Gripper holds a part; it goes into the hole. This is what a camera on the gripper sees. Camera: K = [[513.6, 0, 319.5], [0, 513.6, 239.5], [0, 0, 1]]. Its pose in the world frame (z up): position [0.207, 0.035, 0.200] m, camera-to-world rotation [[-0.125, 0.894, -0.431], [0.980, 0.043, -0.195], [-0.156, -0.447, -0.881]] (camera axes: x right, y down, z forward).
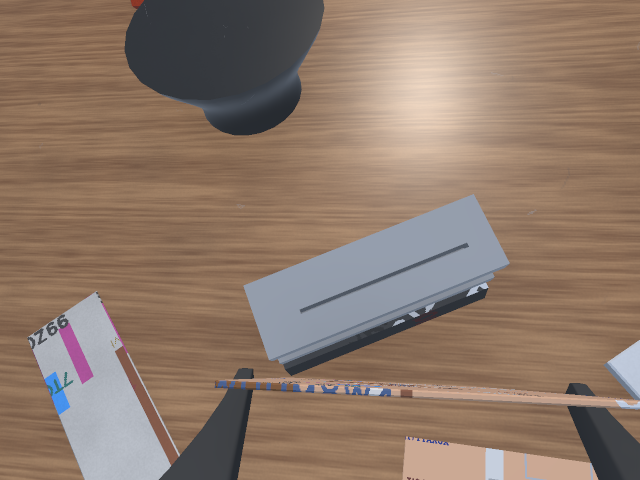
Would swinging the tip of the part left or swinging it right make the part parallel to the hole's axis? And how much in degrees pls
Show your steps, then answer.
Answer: Tip at [384, 383]
50 mm back along its center line: [405, 388]
If it were straight, that would be at [393, 379]
The difference has a component of 11.9 px right
At about 5.42 px/mm, that's 11.9 / 5.42 = 2.2 mm
Its tail end leans asin(2.2 / 50) = 3° that way, so its tip points left
So: right, 3 degrees
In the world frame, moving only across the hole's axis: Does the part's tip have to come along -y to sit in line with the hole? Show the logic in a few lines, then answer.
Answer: Move right ≈ 1.1 mm, along [-0.11, 0.99, -0.07]
Move down in the image ≈ -30.6 mm, along [0.98, 0.10, -0.18]
y: 1.1 × 0.99 + -30.6 × 0.1 = -2.0 mm
So: yes
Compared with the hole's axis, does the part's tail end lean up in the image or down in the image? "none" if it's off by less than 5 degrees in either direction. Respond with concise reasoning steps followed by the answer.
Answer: Tip at [384, 383]
50 mm back along its center line: [405, 388]
If it were straight, that would be at [393, 379]
The difference has a component of 8.3 px down in the image
At about 5.59 px/mm, that's 8.3 / 5.59 = 1.5 mm
Its tail end leans asin(1.5 / 50) = 2° that way, so its tip points up in the image
So: none
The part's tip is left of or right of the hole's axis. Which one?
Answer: left
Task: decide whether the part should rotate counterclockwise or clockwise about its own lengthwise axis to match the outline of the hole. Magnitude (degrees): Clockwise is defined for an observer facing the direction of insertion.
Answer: counterclockwise, 24 degrees
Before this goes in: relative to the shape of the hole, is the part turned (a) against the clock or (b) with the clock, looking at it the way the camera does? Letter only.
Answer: b
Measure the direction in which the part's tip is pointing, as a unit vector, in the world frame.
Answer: [-0.19, -0.13, -0.97]
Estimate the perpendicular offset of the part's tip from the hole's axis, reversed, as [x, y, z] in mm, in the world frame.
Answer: [-30.1, -1.9, 5.4]
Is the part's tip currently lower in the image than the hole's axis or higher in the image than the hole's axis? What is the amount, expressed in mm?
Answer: lower, 30.6 mm
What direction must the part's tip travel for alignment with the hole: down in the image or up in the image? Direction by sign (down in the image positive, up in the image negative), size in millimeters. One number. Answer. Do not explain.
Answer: -30.6
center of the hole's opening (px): [384, 278]
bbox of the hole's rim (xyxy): [302, 243, 466, 312]
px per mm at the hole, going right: 3.4
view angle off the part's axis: 4 degrees
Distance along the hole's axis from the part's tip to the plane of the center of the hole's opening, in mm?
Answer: Can't tell exactly when looking along the axis: about 0 to 17 mm. A look from the side would settle it.
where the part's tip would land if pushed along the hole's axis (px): [384, 383]
